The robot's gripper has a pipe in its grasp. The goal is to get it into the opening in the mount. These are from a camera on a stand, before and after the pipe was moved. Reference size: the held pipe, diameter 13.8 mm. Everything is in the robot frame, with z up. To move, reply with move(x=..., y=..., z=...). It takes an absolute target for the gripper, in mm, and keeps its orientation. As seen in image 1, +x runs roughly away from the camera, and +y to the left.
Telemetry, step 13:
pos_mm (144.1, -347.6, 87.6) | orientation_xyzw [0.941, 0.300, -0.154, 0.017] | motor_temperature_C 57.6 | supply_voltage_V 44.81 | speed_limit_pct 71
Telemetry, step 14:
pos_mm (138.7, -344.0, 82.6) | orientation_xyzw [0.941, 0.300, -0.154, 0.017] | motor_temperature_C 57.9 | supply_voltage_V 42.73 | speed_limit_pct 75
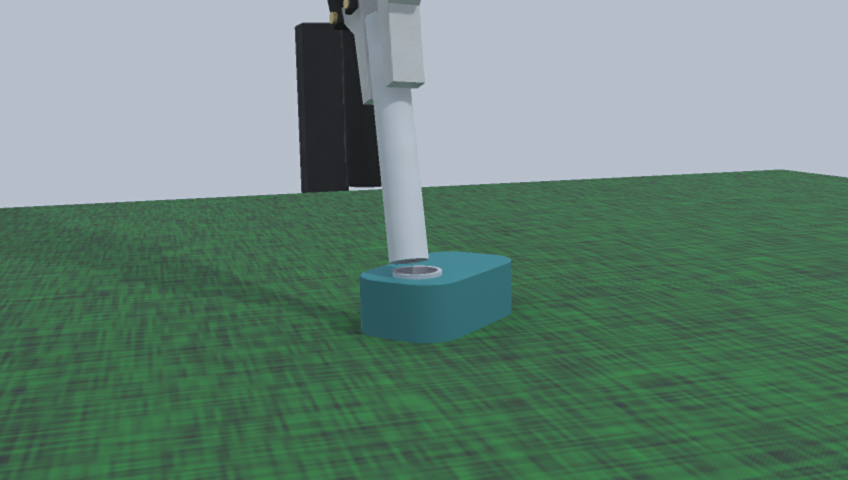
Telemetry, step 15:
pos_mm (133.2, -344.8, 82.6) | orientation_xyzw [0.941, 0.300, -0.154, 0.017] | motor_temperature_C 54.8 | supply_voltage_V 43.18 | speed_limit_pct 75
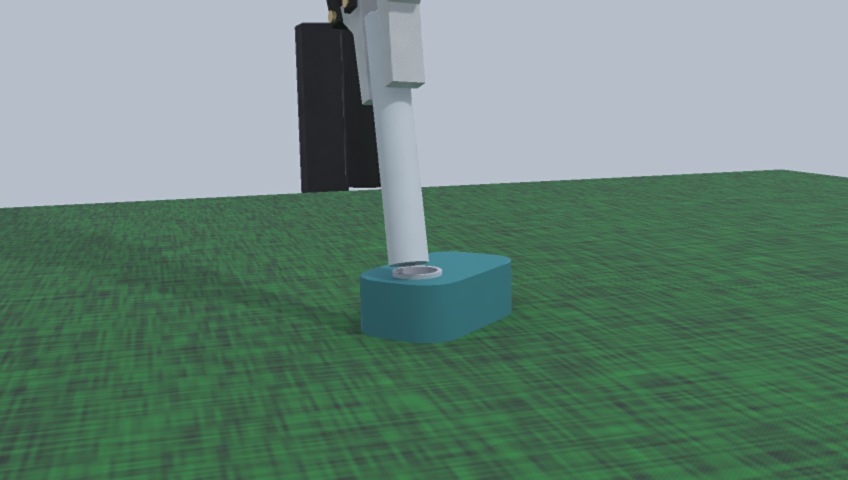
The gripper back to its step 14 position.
move(x=138.7, y=-344.0, z=82.6)
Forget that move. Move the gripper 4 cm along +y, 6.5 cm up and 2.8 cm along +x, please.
move(x=161.2, y=-304.8, z=147.6)
